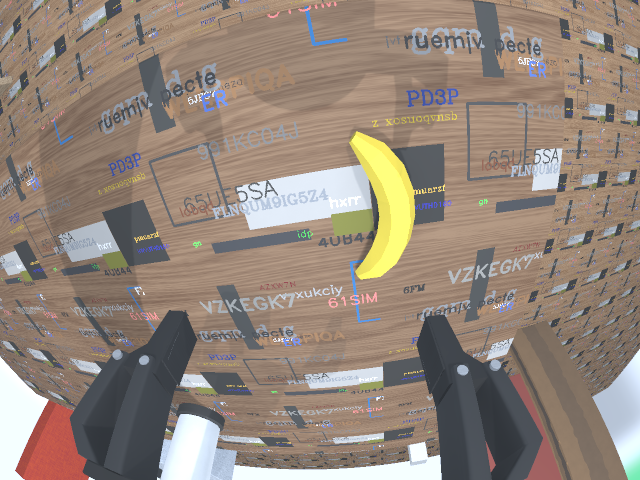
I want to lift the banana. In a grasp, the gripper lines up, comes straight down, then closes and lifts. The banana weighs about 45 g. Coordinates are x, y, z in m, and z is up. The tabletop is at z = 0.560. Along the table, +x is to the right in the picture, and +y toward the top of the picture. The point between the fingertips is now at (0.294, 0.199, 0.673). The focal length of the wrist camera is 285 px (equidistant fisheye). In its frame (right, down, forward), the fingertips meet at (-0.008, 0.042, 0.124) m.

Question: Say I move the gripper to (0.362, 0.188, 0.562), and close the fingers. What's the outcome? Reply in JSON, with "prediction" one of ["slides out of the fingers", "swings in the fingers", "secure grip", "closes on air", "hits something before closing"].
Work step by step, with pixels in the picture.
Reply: Open fingertips: (329, 234) and (457, 235)
Their height above the table: 0.002 m
Way in: clear.
The fingers overlap it by 0.021 m from their tips.
Width at the pads: 0.029 m
Once gripped, the pads press on it head-on.
Weight: about 45 g
Center of mass: (388, 215), 0.021 m horizontally from the middle of where it's gripped
The pads can hold that.
Answer: {"prediction": "secure grip"}
